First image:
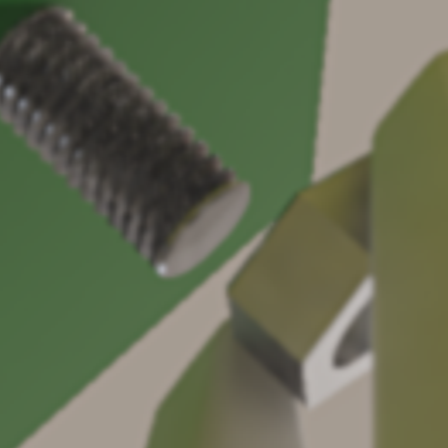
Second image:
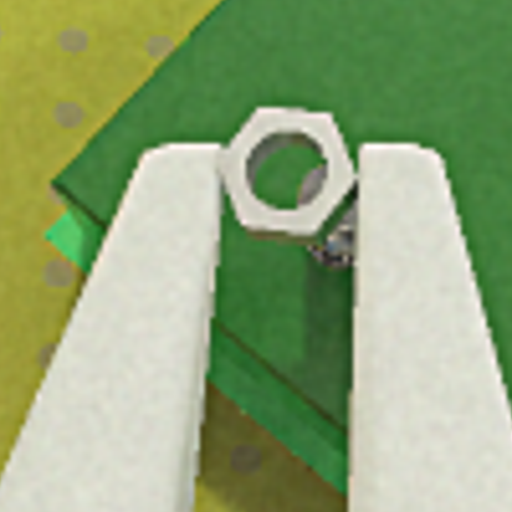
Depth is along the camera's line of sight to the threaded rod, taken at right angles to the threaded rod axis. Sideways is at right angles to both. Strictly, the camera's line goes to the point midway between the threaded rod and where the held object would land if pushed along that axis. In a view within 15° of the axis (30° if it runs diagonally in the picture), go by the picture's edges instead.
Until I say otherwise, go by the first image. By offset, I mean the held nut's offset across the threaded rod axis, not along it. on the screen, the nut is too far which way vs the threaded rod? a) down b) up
b

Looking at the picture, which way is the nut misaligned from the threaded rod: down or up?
Up

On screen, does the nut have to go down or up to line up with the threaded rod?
Down

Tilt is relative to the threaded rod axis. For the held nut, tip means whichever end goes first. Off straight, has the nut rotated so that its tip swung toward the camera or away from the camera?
Away from the camera

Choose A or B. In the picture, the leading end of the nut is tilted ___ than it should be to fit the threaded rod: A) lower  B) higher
A

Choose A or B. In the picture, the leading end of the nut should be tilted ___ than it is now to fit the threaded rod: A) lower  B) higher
B
